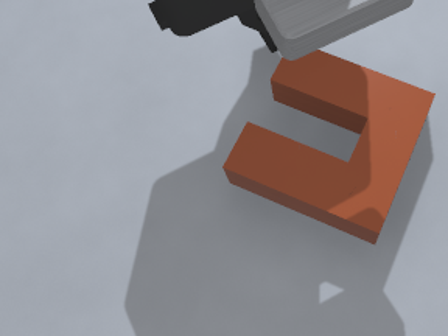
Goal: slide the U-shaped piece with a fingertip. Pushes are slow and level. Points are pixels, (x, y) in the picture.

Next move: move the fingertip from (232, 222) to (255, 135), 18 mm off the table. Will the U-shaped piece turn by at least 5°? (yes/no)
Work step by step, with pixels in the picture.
In the picture, it goes mostly up.
The center of mass is at (338, 141).
The push's line passes left of the center of mass.
Pushing up, left of the center of mass, turns it clockwise.
Answer: yes
